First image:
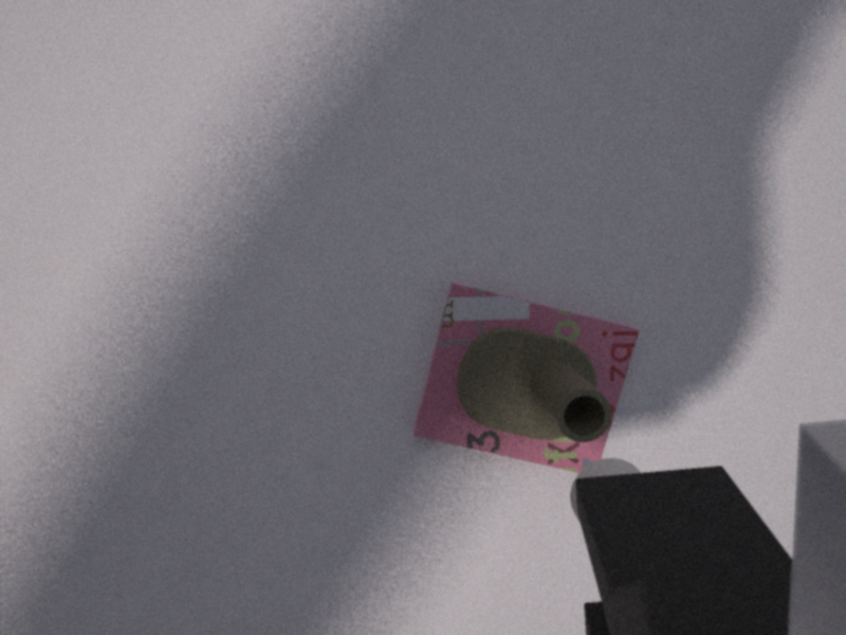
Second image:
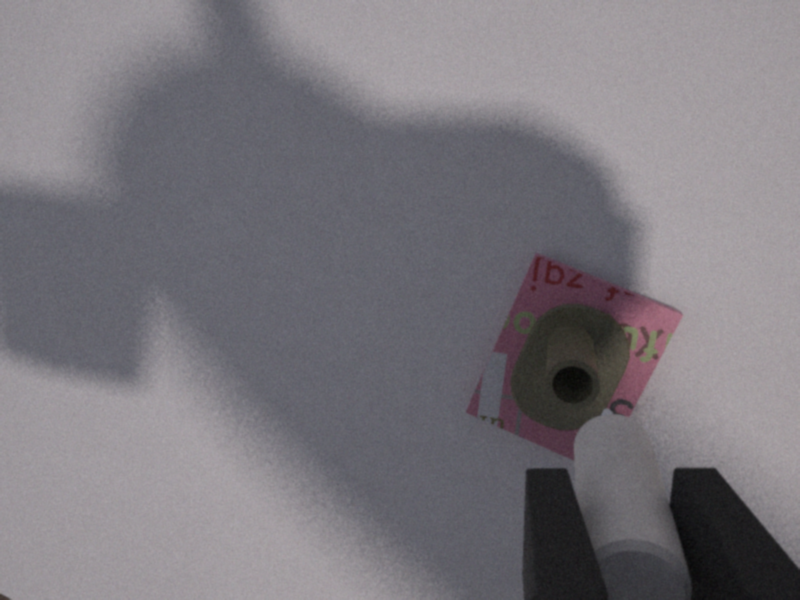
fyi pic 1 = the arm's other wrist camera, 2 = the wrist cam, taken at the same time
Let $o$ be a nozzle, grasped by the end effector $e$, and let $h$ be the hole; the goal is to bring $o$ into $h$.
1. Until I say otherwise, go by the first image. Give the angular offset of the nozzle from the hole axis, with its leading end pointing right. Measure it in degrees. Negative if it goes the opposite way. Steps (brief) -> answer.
Leading end at x=585, y=462
10 mm back along its center line: x=598, y=480
If it were straight, that would be at x=599, y=480
The difference has a component of 1.0 px left
At about 5.19 px/mm, that's 1.0 / 5.19 = 0.2 mm
Its rear end leans asin(0.2 / 10) = 1° that way, so its leading end points right
Final answer: 1
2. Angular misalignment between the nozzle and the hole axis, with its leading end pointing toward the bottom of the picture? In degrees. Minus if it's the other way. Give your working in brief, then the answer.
Leading end at x=585, y=462
10 mm back along its center line: x=598, y=480
If it were straight, that would be at x=599, y=480
The difference has a component of 0.1 px toward the bottom of the picture
At about 5.01 px/mm, that's 0.1 / 5.01 = 0.0 mm
Its rear end leans asin(0.0 / 10) = 0° that way
Final answer: 0
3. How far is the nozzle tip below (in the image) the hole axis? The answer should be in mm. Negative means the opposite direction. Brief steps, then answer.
Leading end at x=585, y=462, hole at x=584, y=415
Gap along the axis ≈ 8.0 mm
Pushed straight in, it lands at x=575, y=448
Its miss has a component of 32.9 px toward the bottom of the picture
Scale that way ≈ 4.49 px/mm
Offset = 32.9 / 4.49 = 7.3 mm
Final answer: 7.3
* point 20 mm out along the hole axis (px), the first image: x=613, y=447
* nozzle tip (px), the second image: x=606, y=412
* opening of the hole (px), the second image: x=572, y=385
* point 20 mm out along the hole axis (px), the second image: x=574, y=420
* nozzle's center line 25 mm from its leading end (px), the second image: x=616, y=469
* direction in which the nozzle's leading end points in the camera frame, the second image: [0.23, -0.25, 0.94]
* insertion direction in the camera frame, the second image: [0.23, -0.23, 0.95]
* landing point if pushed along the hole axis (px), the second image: x=604, y=398
